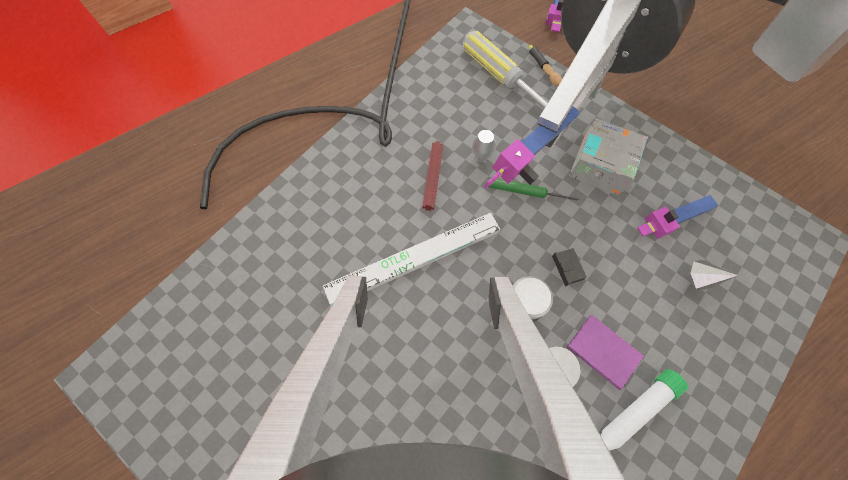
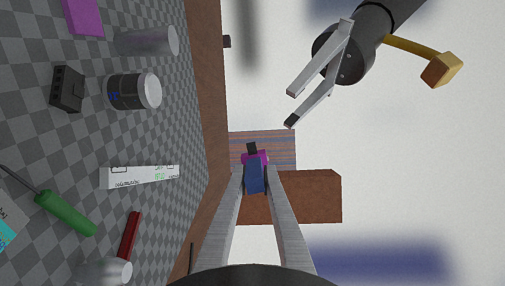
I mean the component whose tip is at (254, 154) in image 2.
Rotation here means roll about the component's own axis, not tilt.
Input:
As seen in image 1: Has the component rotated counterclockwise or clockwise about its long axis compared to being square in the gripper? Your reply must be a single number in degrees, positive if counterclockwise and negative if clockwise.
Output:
-12.6

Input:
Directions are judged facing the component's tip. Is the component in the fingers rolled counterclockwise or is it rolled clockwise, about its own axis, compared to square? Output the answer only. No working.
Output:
clockwise
